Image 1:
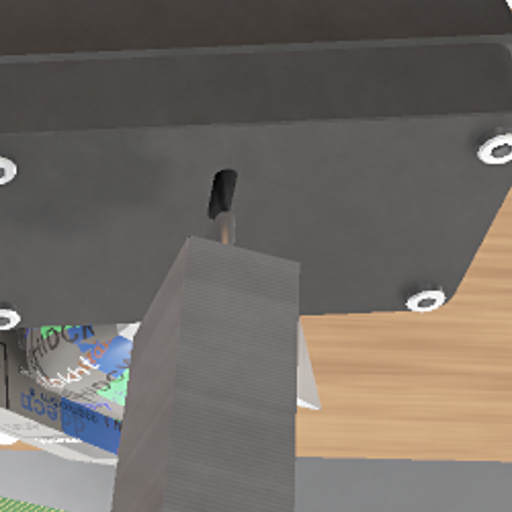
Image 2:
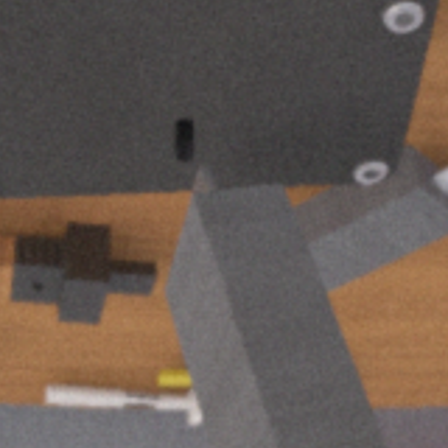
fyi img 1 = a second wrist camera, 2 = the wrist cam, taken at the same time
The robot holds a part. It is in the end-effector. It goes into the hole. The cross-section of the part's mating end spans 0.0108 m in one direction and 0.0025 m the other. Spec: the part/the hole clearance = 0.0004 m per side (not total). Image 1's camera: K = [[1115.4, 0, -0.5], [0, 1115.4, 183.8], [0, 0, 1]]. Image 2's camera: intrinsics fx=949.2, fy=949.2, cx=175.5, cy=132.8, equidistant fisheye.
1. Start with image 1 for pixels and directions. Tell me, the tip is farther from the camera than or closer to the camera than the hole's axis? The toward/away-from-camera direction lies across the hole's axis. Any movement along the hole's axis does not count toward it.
Closer
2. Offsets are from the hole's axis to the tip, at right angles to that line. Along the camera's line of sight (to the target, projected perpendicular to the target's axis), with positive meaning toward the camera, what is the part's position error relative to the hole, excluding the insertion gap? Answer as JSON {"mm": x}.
{"mm": 1.9}
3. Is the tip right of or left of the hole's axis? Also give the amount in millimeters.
Left, 1.8 mm
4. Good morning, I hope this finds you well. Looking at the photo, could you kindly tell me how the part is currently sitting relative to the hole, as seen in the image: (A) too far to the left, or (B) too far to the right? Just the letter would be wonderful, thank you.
A
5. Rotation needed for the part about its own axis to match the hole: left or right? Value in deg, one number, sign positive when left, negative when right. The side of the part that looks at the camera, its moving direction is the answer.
11
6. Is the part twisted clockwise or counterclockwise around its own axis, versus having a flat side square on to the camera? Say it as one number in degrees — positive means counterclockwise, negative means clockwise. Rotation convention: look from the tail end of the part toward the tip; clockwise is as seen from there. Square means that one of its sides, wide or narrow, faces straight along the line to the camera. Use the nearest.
-16
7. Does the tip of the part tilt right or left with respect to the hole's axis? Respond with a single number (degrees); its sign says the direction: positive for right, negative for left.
12
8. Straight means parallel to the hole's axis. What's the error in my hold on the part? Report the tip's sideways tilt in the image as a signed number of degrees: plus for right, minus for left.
12°
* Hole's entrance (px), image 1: (221, 195)
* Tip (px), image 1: (216, 233)
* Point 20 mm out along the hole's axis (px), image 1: (246, 315)
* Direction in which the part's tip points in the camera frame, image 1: [0.18, -0.77, 0.61]
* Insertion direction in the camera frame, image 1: [-0.03, -0.78, 0.63]
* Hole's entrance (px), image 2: (185, 140)
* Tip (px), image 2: (201, 183)
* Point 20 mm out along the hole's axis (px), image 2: (190, 244)
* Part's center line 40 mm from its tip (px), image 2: (277, 407)
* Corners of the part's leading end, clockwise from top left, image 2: (199, 164), (214, 162), (202, 202), (188, 203)
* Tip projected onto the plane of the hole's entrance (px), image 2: (198, 145)
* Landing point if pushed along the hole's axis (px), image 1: (207, 189)
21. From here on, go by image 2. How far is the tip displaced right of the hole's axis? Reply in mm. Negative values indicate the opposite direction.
2.2
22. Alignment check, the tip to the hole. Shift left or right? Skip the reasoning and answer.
Left
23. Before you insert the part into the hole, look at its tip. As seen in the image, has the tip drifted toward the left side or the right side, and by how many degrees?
The left side, 12 degrees
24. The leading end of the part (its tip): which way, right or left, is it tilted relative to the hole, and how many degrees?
Left, 12°
